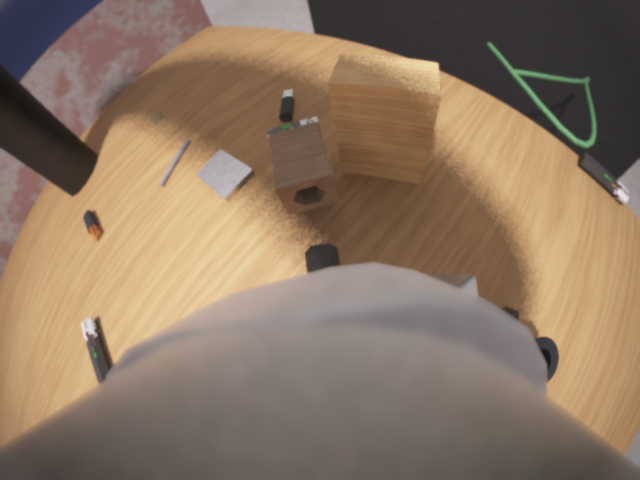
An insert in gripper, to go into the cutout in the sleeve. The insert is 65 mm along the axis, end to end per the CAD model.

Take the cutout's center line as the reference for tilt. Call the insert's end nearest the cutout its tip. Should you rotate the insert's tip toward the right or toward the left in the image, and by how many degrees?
Toward the left, 4.4°
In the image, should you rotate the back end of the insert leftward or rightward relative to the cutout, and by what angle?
Rightward, 4.4°
